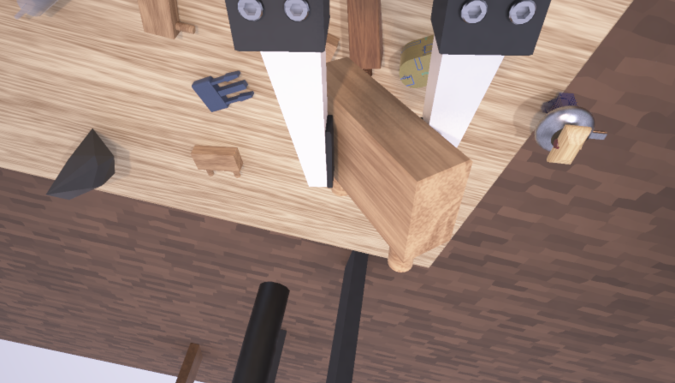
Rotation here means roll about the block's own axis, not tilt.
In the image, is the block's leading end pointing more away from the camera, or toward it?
Away
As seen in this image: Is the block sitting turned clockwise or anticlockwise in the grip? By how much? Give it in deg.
31.8 degrees anticlockwise
